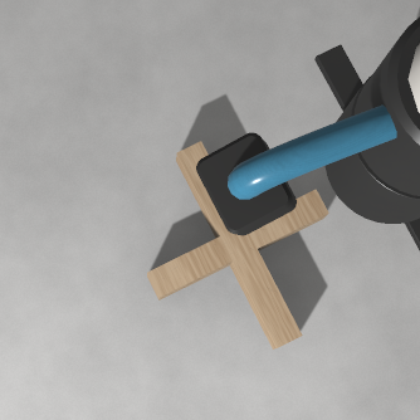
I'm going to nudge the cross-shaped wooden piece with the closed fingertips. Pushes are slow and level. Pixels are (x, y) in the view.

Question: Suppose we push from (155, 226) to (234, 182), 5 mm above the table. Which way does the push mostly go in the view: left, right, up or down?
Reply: right

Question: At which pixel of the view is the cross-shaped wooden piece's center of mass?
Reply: (237, 245)

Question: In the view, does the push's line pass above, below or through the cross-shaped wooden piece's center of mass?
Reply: Above it

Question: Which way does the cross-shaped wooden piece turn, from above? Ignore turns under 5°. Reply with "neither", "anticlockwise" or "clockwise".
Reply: clockwise
